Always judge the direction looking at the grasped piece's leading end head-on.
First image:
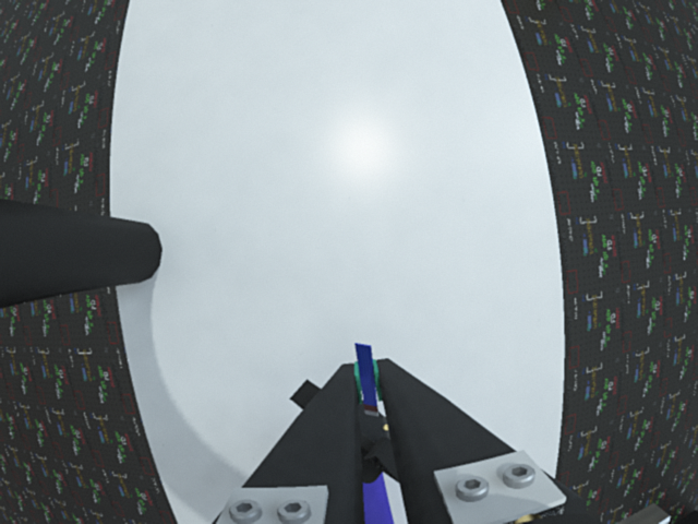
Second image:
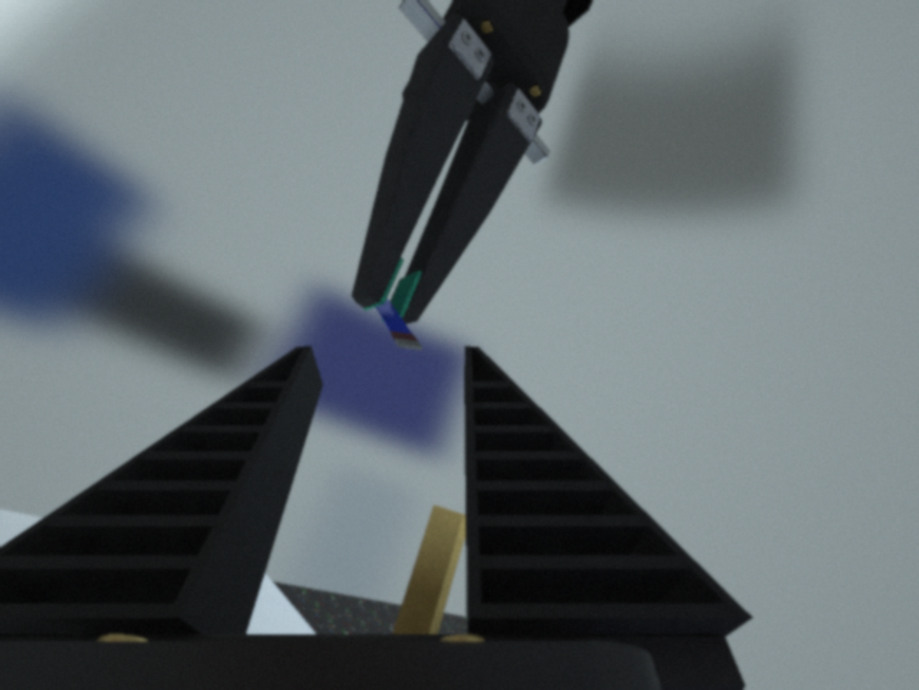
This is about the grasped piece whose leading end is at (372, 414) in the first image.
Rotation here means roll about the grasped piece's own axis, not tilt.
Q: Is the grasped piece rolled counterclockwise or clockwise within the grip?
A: counterclockwise
